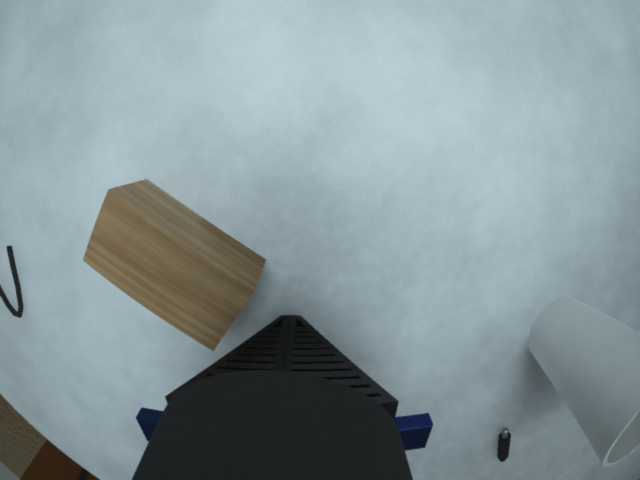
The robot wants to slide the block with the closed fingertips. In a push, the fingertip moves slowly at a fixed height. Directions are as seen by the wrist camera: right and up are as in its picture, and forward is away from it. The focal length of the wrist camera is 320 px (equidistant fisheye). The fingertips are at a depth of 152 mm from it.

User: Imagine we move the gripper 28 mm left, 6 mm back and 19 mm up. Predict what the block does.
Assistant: It slides along with almost no turn.
